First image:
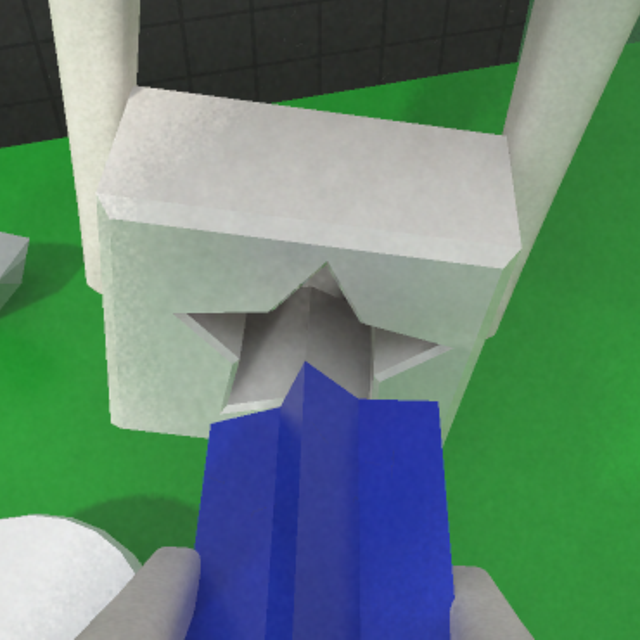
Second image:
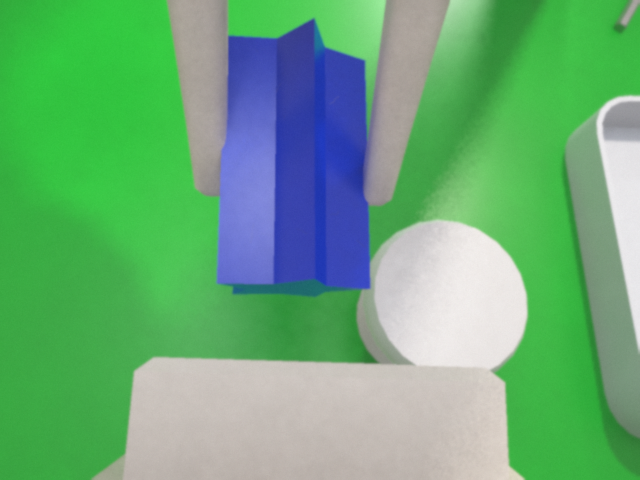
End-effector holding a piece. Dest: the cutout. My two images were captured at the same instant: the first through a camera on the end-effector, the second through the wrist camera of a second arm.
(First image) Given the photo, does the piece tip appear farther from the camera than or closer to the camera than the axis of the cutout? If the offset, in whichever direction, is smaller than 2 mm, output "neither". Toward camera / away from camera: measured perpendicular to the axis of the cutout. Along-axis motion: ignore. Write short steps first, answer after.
The first image: leading end at (329, 433), cutout at (309, 358)
The second image: leading end at (290, 289), cutout at (305, 361)
Let g be the gap along the axis, d the offset away from the first image's camera, and s the offset to the right in the first image
s ≈ 4.0 mm
In the first image it looks 10.8 mm out along the axis: 0.8 g + 0.61 d - 0.01 s = 10.8
In the second image it looks 15.5 mm out along the axis: 1.0 g = 15.5
Solving: g = 15.5 mm, d = -2.6 mm
Answer: closer

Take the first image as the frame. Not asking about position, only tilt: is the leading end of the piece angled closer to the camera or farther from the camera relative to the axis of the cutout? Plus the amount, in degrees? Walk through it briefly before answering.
If it were straight, the piece would be seen about 57° from end-on
It's seen about 56° from end-on
Its back end leans 57 - 56 = 1° closer to the camera, so its leading end points farther from the camera
Answer: 1° farther

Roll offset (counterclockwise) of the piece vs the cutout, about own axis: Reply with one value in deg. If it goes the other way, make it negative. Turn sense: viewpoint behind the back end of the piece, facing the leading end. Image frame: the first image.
18

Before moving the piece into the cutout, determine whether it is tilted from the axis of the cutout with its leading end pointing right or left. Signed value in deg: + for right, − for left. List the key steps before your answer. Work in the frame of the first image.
Leading end at (329, 433)
30 mm back along its center line: (325, 637)
If it were straight, that would be at (317, 638)
The difference has a component of 8.3 px right
At about 7.95 px/mm, that's 8.3 / 7.95 = 1.0 mm
Its back end leans asin(1.0 / 30) = 2° that way, so its leading end points left
Answer: -2
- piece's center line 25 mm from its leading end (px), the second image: (291, 181)
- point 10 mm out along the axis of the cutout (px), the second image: (307, 316)
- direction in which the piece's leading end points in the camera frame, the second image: [0.00, 0.98, -0.21]
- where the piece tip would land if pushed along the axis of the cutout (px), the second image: (287, 361)
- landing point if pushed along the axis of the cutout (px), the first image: (334, 350)

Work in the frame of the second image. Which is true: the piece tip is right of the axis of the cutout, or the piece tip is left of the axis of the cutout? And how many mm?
3.9 mm left
